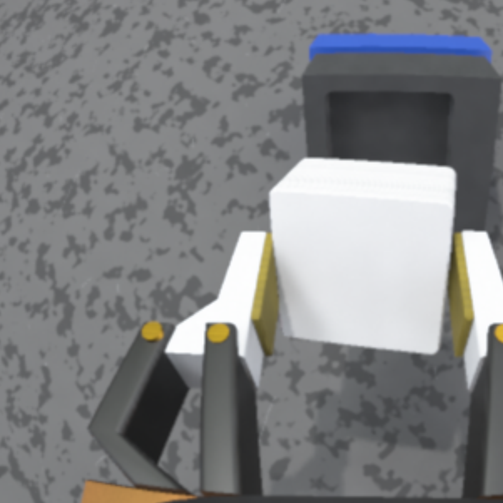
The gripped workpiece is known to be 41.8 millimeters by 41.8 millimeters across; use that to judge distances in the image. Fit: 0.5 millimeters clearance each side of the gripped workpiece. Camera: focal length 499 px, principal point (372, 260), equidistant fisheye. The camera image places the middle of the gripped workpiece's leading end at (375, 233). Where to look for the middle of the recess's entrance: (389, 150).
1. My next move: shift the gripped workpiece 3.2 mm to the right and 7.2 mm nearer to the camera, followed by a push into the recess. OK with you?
No. Tilt the gripped workpiece's tail end 8 deg to the right and 8 deg further from the camera, pivoting on its leading end. Then make that move, and push it straight in.
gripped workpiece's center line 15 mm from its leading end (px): (365, 258)
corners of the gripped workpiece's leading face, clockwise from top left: (302, 159), (454, 169), (442, 302), (308, 288)
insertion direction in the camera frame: [0.04, -0.59, 0.81]
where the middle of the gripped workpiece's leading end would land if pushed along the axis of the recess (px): (379, 168)
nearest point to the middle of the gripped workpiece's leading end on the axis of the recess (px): (387, 211)
